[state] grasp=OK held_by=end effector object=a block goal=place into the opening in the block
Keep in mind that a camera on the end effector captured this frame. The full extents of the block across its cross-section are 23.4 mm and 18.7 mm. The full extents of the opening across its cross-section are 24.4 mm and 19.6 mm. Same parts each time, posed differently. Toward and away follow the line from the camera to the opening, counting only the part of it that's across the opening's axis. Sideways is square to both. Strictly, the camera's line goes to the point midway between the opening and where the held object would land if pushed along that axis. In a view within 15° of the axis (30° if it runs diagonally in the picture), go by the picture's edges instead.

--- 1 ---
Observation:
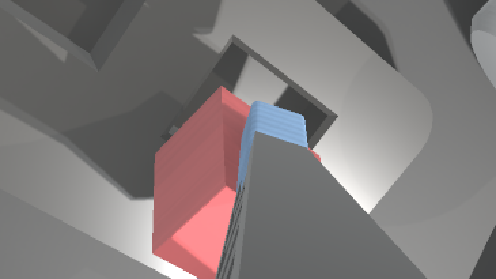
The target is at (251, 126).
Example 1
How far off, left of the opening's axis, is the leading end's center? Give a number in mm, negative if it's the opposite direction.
4.5
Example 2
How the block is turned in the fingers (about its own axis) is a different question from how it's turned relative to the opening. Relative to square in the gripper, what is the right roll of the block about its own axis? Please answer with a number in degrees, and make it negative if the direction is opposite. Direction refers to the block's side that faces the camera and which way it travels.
21
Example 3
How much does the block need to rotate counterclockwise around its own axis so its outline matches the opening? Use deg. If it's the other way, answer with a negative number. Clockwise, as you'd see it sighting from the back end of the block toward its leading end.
-1
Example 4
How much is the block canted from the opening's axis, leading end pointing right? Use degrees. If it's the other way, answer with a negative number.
14
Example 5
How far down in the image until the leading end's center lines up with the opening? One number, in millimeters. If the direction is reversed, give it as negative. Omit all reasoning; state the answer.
-2.3
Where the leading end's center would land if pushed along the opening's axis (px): (229, 141)
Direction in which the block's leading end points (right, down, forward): [-0.07, -0.80, 0.59]

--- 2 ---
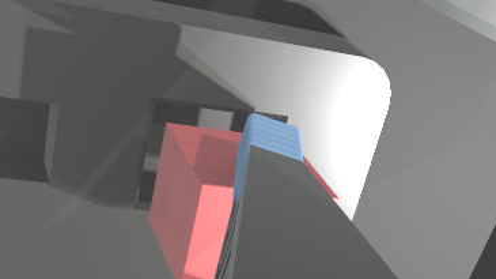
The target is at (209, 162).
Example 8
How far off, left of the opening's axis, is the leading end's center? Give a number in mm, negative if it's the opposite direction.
0.2
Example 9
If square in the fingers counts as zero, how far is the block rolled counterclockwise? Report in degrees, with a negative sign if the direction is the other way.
5
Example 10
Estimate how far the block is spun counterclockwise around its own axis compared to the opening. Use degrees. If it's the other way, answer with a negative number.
0
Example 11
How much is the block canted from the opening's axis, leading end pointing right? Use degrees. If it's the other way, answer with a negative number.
0
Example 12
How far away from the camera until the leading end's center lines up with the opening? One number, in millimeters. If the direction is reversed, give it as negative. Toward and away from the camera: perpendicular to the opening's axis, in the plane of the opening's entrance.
-0.1
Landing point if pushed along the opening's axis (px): (209, 163)
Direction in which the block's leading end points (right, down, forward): [-0.32, -0.58, 0.75]

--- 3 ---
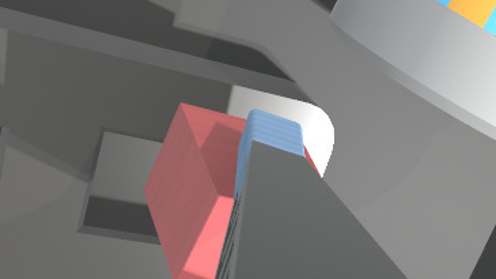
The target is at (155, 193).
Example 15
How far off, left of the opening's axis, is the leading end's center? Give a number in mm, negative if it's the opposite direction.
-13.6
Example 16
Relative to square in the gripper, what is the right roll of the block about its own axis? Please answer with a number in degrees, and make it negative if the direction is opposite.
3
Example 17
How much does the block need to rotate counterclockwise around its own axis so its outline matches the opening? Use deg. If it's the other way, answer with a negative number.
3
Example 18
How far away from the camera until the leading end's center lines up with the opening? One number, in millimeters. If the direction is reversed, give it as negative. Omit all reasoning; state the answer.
5.9
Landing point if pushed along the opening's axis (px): (203, 134)
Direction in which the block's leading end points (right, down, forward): [-0.30, -0.75, 0.59]

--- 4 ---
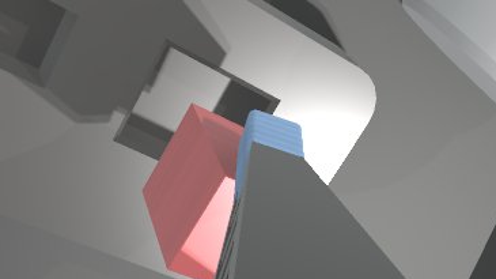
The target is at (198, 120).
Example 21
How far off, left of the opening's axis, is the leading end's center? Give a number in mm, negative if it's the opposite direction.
0.9
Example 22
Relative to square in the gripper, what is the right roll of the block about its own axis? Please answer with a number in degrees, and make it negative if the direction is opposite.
12
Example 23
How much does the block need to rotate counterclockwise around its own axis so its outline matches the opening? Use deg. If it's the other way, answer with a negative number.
-1
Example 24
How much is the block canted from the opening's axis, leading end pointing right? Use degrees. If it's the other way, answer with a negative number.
3
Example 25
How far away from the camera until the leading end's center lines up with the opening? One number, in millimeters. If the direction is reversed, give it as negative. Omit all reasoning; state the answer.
-1.8
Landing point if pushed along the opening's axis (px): (198, 129)
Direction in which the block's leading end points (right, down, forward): [-0.28, -0.66, 0.70]

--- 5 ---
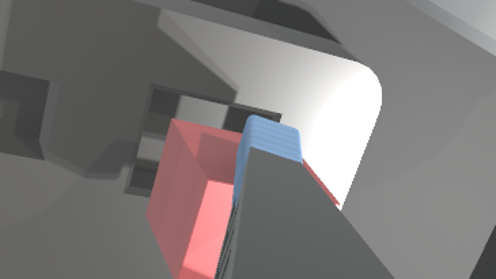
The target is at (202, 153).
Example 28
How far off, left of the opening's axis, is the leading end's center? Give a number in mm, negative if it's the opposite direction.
0.0
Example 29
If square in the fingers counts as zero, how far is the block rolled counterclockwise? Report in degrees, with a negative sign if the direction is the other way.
0
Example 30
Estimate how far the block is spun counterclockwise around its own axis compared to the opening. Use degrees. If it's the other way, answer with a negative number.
0
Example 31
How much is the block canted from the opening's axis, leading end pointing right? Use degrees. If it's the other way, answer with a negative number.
0
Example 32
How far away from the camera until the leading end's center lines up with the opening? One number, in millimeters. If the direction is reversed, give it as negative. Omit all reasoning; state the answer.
0.0
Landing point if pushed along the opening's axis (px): (202, 153)
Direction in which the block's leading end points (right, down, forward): [-0.32, -0.59, 0.75]

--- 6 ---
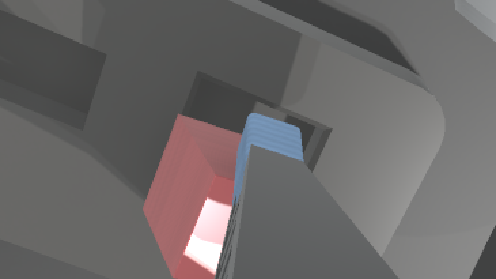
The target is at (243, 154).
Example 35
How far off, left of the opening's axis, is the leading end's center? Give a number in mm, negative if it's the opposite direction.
4.6
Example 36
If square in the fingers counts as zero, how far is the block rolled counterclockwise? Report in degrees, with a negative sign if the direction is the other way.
-5
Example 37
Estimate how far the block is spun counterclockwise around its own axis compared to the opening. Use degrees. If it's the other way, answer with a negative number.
0
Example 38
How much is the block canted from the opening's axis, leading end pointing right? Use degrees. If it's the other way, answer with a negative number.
-17
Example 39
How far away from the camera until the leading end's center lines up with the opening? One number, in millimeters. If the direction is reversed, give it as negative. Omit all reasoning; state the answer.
-3.1
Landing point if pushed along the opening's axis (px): (219, 169)
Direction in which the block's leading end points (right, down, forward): [-0.32, -0.59, 0.75]

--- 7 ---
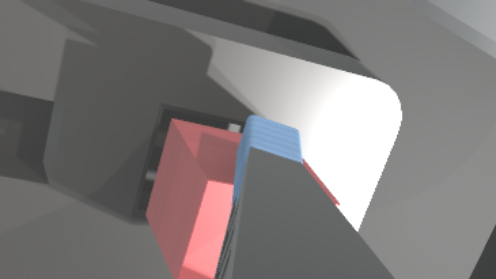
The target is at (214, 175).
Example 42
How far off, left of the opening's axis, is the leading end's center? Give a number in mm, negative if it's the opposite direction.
-0.3
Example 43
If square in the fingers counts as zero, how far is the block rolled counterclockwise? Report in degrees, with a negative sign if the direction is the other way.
0
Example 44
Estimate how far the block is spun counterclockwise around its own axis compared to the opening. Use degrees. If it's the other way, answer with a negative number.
0
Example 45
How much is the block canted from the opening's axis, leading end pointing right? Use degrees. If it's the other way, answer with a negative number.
0
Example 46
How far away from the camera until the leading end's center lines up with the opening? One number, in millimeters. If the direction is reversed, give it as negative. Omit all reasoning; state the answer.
-0.3
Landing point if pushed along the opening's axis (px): (216, 175)
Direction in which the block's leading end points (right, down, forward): [-0.32, -0.59, 0.75]

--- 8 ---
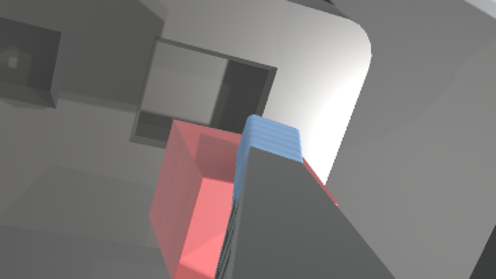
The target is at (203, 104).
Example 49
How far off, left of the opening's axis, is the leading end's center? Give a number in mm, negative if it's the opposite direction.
4.0
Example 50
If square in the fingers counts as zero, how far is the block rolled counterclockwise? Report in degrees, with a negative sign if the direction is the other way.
1
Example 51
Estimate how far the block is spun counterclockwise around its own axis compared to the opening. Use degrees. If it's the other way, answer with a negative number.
1
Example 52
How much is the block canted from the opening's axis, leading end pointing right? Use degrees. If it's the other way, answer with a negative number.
3
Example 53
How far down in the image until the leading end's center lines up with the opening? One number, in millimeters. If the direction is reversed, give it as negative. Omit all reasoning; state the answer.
-3.4
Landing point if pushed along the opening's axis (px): (186, 123)
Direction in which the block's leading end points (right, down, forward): [-0.27, -0.57, 0.77]
